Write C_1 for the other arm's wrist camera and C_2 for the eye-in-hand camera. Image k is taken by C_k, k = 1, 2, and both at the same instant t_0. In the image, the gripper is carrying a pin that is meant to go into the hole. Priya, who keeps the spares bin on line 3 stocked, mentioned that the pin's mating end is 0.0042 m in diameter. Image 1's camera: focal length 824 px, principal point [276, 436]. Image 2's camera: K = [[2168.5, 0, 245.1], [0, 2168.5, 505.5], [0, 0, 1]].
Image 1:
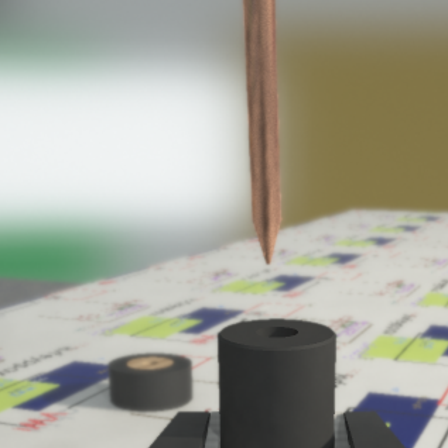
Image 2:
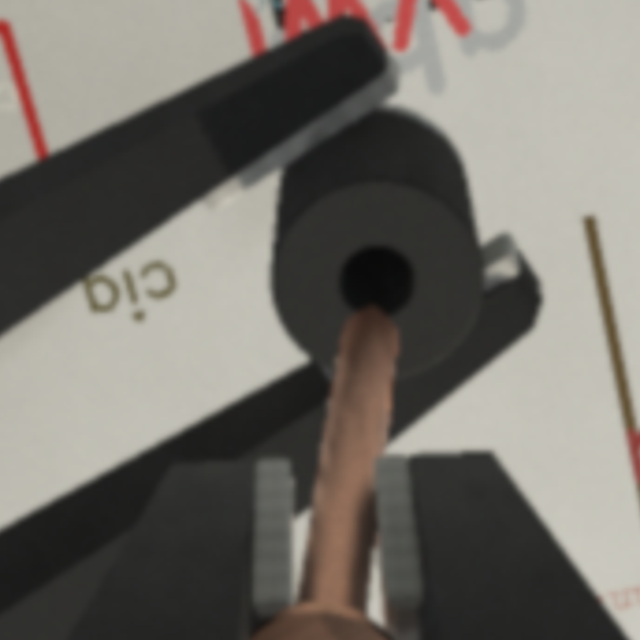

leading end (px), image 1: [268, 264]
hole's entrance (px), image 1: [276, 332]
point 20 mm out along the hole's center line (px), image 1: [276, 191]
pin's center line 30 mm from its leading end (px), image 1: [259, 32]
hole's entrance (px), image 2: [377, 281]
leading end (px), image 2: [373, 308]
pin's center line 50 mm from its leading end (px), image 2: [331, 605]
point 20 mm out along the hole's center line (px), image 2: [381, 369]
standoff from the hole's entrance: 0.010 m
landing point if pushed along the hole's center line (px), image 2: [371, 268]
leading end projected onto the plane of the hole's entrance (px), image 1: [268, 331]

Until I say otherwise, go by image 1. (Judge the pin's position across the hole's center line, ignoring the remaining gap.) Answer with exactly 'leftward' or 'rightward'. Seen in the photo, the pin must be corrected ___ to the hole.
rightward

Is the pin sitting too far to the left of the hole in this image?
Yes

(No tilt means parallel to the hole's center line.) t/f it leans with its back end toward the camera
true

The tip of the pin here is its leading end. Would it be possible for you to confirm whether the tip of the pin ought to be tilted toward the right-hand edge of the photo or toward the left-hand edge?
It ought to be tilted toward the left-hand edge.

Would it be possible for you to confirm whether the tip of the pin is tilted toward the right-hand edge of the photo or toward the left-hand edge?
It is tilted toward the right-hand edge.
